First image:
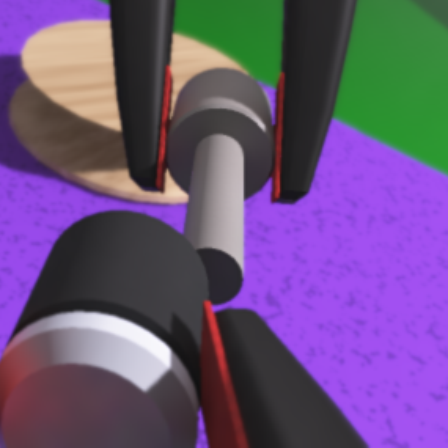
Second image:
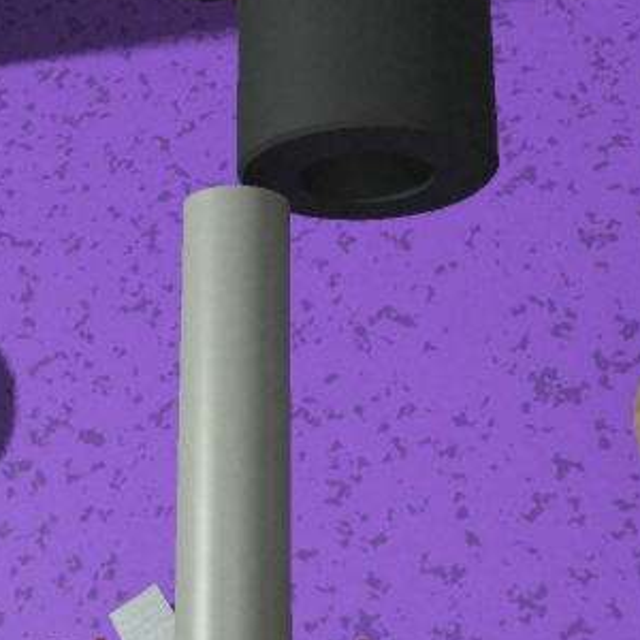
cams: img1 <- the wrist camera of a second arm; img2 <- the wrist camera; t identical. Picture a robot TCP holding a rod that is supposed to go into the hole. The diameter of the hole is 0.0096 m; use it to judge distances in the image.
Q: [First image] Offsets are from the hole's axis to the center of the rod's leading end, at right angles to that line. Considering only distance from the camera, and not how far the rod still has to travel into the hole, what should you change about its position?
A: Move it farther from the camera
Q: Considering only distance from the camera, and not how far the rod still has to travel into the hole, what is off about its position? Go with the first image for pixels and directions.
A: It is too close to the camera
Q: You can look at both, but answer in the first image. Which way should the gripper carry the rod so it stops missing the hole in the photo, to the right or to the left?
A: It should carry it to the left.
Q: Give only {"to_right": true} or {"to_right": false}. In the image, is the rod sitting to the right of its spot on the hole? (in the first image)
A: {"to_right": true}
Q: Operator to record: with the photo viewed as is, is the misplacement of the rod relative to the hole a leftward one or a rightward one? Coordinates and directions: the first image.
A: Rightward
